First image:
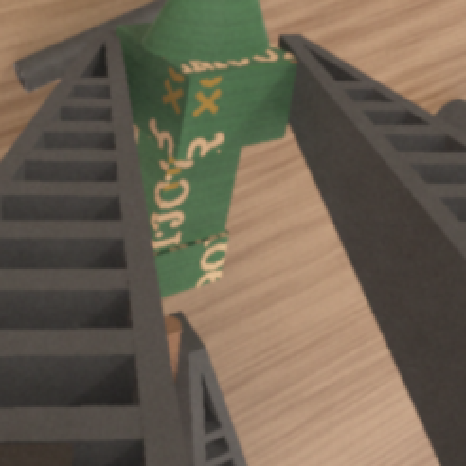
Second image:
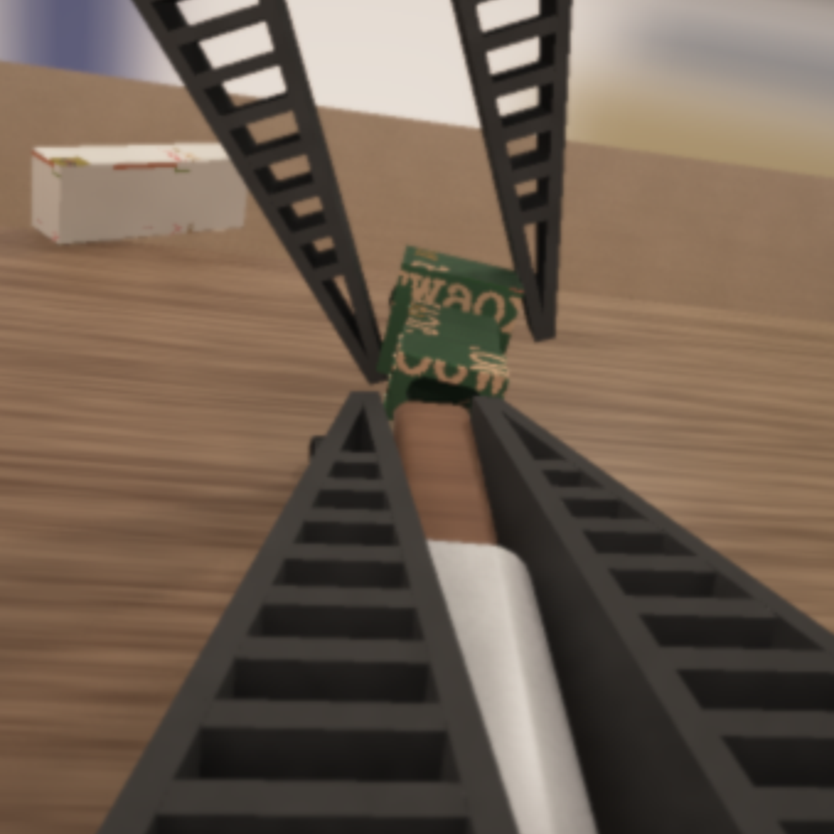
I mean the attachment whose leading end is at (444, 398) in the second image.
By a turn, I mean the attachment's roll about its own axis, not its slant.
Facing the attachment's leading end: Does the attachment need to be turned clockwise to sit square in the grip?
No
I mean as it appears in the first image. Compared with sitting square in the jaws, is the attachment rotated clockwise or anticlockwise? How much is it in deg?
Anticlockwise, 28°
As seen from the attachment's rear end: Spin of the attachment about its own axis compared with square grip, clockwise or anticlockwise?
Anticlockwise
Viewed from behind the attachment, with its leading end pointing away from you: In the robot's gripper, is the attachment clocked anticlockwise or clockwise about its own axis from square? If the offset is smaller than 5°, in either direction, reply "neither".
Anticlockwise
